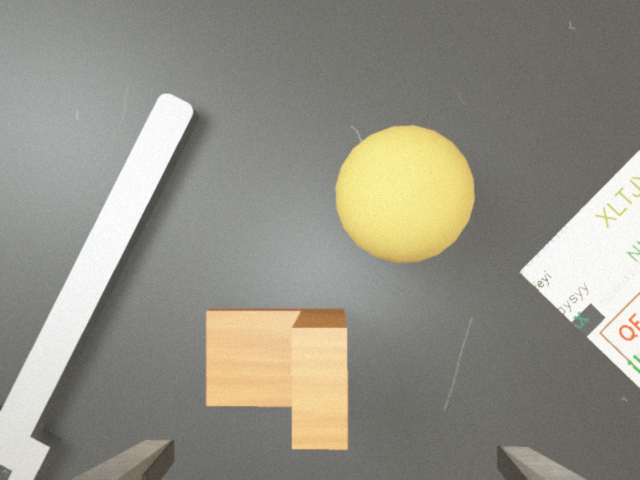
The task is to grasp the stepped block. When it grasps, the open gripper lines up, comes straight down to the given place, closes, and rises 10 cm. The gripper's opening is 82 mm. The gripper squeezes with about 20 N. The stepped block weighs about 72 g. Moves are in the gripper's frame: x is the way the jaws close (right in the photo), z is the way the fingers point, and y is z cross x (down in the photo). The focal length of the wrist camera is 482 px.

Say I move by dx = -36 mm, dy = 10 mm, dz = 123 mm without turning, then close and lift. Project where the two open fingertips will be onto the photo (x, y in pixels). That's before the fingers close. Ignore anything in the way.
(184, 370) and (344, 372)

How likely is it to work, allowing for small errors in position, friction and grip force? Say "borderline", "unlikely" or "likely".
borderline

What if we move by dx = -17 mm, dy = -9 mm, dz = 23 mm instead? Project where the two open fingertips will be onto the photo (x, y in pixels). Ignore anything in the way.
(144, 389) and (414, 392)

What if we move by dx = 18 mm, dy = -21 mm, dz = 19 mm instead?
(255, 353) and (536, 356)
